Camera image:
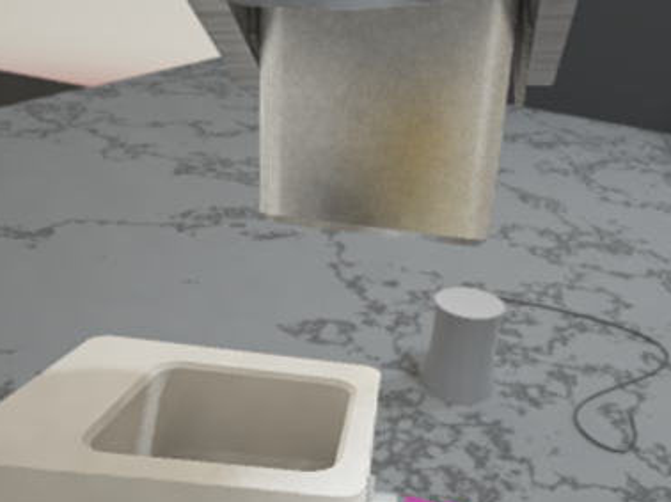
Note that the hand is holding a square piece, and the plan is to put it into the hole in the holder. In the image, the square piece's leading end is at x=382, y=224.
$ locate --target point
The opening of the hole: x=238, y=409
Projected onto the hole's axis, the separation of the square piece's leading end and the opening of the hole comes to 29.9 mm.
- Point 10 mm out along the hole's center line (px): x=238, y=351
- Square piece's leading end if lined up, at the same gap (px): x=239, y=220
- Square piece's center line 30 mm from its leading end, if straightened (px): x=402, y=17
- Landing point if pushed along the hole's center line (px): x=366, y=389
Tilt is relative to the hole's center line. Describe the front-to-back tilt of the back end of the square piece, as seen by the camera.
Leaning away from the camera
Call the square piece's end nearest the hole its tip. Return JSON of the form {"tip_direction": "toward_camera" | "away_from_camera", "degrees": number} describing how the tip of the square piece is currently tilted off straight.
{"tip_direction": "toward_camera", "degrees": 3.5}
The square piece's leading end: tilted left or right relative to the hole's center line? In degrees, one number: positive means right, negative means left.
1.2
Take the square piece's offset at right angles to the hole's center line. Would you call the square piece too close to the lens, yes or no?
No
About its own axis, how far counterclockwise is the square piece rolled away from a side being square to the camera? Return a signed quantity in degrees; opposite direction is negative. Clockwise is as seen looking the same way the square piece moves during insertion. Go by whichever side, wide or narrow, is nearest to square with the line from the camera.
-4.1
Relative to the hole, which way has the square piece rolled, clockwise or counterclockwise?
Clockwise
